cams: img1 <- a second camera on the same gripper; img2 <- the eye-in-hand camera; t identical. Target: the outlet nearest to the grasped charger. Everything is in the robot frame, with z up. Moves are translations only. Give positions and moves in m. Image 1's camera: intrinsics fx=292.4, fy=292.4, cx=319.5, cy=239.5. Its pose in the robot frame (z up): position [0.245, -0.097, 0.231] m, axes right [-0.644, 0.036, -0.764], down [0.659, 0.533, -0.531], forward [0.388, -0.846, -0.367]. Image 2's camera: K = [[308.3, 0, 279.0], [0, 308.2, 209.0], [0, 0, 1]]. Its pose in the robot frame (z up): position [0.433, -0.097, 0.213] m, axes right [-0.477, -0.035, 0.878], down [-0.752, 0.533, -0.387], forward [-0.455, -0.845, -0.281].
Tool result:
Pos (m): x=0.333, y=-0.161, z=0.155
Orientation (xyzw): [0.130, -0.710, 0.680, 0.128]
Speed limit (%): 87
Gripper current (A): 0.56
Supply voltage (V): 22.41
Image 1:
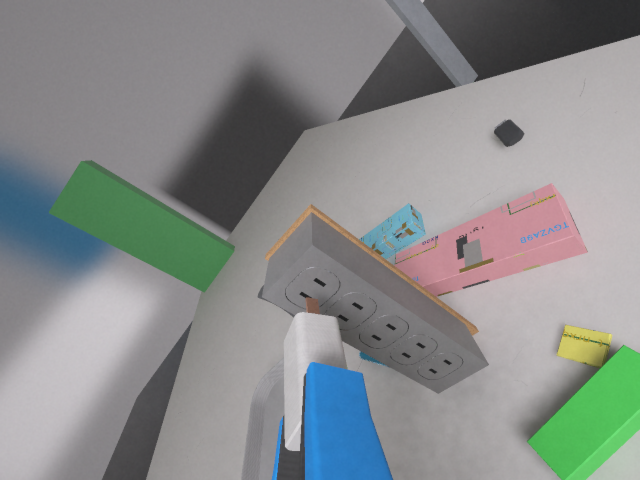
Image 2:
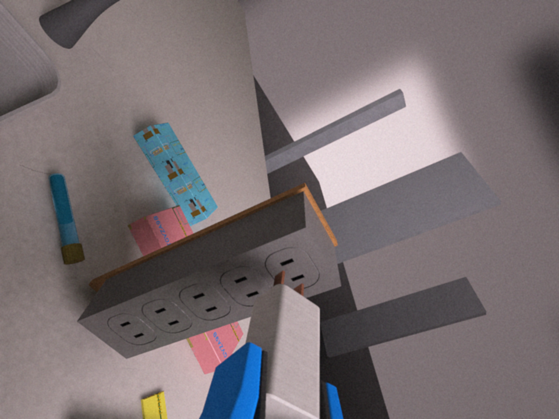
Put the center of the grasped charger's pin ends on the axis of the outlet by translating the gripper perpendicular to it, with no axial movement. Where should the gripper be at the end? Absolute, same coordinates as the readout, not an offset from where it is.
x=0.329, y=-0.161, z=0.155
